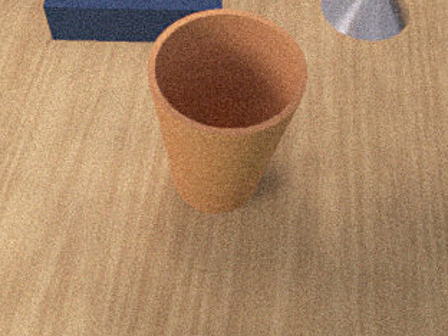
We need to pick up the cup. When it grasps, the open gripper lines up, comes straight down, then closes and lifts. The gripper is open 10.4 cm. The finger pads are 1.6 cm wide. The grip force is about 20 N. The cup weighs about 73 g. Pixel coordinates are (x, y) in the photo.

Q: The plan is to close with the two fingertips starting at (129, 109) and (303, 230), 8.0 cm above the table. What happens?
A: It slips out as the fingers close.
